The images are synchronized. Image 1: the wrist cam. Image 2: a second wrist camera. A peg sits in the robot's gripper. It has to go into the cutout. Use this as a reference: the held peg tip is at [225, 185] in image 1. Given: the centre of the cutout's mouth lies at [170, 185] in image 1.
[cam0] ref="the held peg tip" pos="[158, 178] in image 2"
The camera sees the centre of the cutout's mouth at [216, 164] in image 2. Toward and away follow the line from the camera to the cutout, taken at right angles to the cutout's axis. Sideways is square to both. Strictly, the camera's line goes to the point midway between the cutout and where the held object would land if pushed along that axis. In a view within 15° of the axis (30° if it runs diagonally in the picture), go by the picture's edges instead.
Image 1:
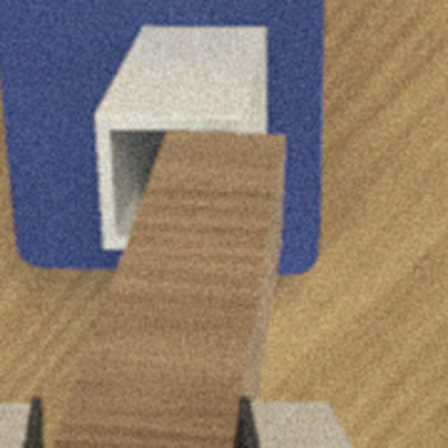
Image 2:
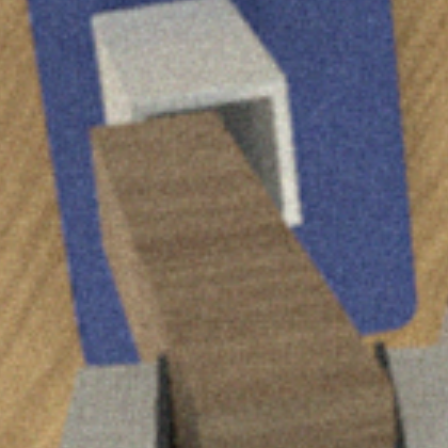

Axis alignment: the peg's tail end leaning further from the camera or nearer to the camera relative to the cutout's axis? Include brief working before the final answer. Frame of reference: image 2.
If it were straight, the peg would be seen about 22° from end-on
It's seen about 19° from end-on
Its tail end leans 22 - 19 = 3° nearer to the camera, so its tip points further from the camera
=> nearer
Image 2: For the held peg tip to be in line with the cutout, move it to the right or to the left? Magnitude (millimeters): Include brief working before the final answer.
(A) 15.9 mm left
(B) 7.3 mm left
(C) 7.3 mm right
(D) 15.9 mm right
Tip at [158, 178], cutout at [216, 164]
Gap along the axis ≈ 0.5 mm
Pushed straight in, it lands at [157, 177]
Its miss has a component of 58.4 px to the left
Scale that way ≈ 7.96 px/mm
Offset = 58.4 / 7.96 = 7.3 mm
=> C
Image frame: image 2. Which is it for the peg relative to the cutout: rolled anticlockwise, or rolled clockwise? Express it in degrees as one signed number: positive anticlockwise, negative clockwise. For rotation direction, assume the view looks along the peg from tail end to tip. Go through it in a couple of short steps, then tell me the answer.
Across its tip, its midline runs from [96, 187] to [219, 170]
Matched to the cutout, that would run from [96, 188] to [219, 168]
So it's rolled about 2° clockwise
=> -2
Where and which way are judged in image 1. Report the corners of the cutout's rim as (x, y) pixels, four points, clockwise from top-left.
[109, 129], [228, 130], [230, 240], [115, 237]
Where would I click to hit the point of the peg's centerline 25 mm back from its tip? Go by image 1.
[203, 274]
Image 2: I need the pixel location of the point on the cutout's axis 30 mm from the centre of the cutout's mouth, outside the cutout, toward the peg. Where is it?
[263, 256]
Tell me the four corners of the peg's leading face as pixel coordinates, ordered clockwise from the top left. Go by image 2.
[89, 127], [213, 110], [225, 228], [103, 245]
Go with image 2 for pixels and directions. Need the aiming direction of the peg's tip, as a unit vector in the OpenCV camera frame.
[-0.09, -0.24, 0.97]
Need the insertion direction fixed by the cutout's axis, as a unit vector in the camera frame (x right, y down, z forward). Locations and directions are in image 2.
[-0.09, -0.29, 0.95]
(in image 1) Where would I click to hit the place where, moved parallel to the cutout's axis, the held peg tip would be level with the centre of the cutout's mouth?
[225, 184]
